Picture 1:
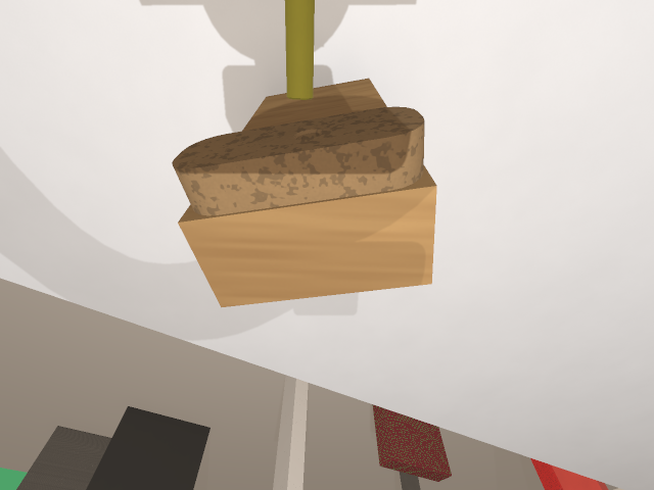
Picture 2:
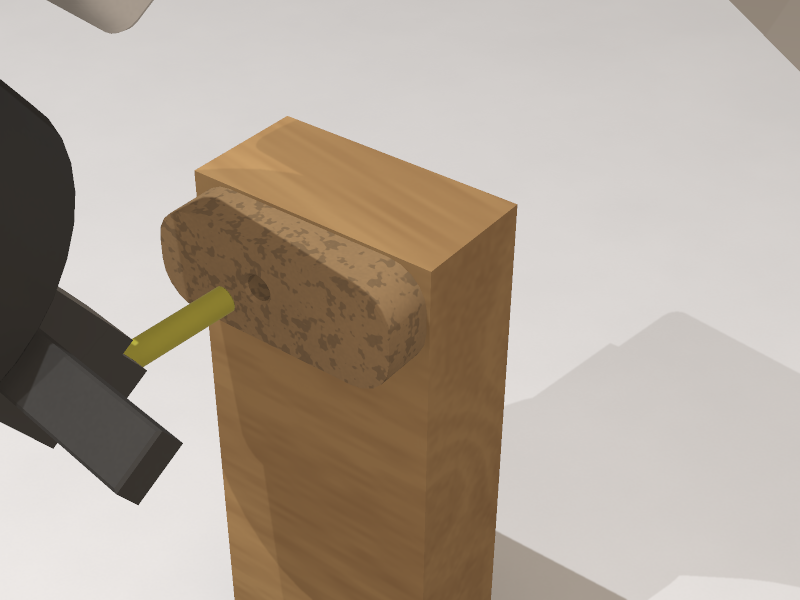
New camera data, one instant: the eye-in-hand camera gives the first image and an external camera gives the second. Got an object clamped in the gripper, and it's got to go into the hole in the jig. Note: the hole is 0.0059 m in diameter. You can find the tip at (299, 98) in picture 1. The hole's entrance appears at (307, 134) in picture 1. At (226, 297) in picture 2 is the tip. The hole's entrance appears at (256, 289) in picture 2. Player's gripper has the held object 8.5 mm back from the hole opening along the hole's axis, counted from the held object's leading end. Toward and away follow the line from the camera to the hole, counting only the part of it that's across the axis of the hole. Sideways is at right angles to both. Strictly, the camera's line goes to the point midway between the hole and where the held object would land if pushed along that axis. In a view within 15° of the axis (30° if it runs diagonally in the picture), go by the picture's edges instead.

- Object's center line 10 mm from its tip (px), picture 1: (299, 43)
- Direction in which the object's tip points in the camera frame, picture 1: [-0.03, 0.87, 0.49]
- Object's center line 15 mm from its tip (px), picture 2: (164, 336)
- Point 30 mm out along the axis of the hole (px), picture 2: (149, 364)
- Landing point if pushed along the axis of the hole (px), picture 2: (255, 277)
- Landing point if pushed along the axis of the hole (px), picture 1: (307, 137)
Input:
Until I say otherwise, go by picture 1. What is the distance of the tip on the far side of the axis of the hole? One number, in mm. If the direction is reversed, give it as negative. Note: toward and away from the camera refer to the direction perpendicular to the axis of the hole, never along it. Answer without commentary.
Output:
-2.8
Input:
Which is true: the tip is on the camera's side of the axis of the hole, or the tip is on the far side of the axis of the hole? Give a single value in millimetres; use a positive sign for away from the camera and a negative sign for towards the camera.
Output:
-2.8
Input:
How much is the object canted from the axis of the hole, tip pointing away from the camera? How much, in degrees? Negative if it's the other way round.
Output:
-6
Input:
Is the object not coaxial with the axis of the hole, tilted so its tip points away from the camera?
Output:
No
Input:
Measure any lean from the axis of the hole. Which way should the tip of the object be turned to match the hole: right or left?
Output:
Right
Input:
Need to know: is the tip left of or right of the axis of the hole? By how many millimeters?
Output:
0.3 mm left
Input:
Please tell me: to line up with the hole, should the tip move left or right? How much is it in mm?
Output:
0.3 mm right
